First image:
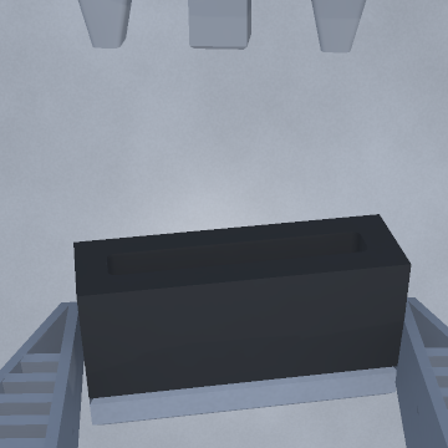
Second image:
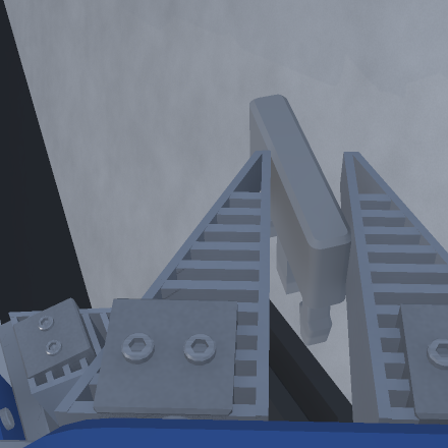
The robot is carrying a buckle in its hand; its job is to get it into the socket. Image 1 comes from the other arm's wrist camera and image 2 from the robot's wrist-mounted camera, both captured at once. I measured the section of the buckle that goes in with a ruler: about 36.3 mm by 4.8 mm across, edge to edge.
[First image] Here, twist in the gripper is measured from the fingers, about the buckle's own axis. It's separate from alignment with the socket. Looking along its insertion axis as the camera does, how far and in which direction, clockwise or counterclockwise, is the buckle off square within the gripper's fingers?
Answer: It's 17° counterclockwise off square in the fingers.
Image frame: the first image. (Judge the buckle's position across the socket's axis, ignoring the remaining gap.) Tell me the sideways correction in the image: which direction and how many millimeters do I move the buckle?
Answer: Right, 2.0 mm
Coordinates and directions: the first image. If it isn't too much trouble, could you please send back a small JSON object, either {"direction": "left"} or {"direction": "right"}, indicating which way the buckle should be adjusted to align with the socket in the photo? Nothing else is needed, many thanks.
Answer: {"direction": "right"}
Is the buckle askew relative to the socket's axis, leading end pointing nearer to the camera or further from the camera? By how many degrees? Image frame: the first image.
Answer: 0 degrees
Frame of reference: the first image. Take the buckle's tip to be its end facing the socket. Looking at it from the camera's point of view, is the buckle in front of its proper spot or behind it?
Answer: behind
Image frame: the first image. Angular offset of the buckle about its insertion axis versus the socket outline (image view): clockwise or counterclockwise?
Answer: clockwise
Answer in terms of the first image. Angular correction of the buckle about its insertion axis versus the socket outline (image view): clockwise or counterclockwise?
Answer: counterclockwise
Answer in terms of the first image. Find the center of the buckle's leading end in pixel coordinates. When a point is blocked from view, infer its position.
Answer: (220,44)
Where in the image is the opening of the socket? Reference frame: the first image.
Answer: (237,252)
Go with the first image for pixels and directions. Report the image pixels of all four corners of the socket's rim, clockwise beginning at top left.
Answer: (105,254), (358,230), (370,251), (107,276)
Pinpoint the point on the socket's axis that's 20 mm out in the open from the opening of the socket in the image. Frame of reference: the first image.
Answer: (236,120)
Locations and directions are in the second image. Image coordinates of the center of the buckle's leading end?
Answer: (291,280)
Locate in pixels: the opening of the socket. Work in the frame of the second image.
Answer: (283,365)
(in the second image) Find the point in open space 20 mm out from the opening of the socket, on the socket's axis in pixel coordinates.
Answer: (285,316)
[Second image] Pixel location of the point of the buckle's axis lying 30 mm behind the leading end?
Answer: (295,180)
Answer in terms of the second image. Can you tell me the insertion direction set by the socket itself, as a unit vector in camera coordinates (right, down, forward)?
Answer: [0.00, 0.71, 0.70]
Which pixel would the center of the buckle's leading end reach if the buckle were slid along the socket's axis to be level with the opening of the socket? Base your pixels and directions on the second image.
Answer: (288,355)
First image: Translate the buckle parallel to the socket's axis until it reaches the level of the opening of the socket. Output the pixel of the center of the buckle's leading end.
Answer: (223,245)
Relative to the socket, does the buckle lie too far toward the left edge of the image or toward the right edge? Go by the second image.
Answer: It lies too far toward the right edge.
